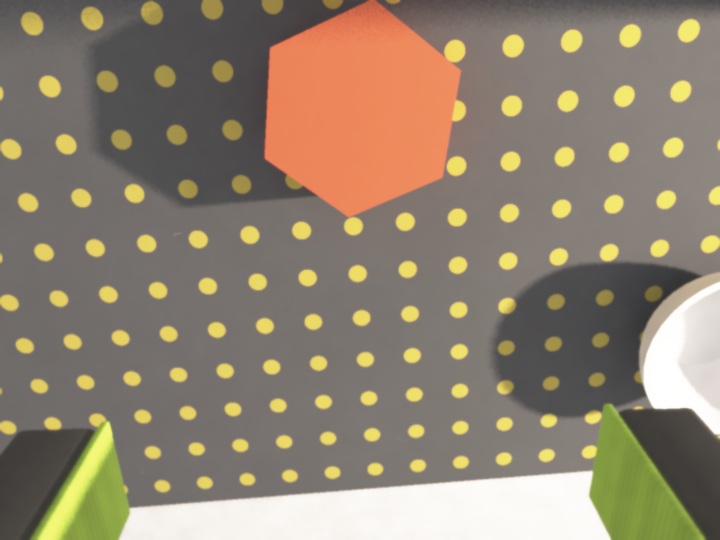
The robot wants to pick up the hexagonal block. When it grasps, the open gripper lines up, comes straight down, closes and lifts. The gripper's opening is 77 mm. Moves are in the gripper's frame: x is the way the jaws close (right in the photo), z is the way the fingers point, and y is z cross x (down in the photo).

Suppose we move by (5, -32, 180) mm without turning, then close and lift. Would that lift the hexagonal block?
Yes

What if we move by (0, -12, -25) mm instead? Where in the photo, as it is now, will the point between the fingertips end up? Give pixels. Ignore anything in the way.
(361, 529)

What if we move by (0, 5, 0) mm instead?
(359, 482)
